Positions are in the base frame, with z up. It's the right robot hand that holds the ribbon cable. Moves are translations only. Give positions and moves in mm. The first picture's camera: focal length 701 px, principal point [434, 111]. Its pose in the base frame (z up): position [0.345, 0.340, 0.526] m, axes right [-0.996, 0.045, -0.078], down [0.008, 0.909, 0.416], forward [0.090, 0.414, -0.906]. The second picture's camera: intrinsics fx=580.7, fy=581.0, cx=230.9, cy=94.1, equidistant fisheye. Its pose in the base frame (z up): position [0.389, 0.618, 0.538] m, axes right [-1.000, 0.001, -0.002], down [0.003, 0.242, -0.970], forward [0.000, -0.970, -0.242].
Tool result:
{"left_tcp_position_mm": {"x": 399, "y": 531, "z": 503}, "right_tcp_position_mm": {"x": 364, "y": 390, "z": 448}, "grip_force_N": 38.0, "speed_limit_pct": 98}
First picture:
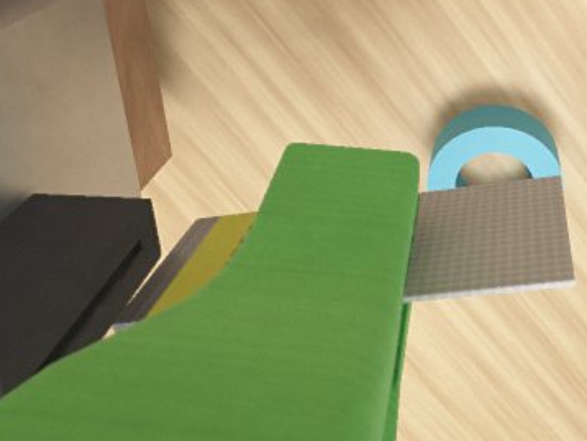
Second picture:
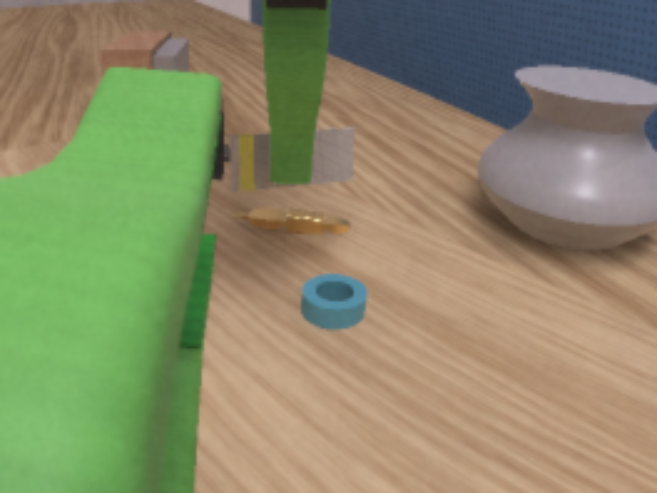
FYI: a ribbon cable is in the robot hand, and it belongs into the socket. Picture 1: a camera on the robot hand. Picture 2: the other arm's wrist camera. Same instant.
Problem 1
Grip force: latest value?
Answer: 38.0 N
